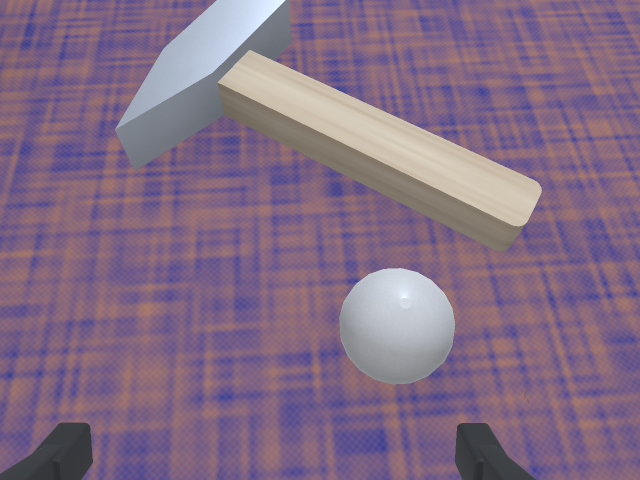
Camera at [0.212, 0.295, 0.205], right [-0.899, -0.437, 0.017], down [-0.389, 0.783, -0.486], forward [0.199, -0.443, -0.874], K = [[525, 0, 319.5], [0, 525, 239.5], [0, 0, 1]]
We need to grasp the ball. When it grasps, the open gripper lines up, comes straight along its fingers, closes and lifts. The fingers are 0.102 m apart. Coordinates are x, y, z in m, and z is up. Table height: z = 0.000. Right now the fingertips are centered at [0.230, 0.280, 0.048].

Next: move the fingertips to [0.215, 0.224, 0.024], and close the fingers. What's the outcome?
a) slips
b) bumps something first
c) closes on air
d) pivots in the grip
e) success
e
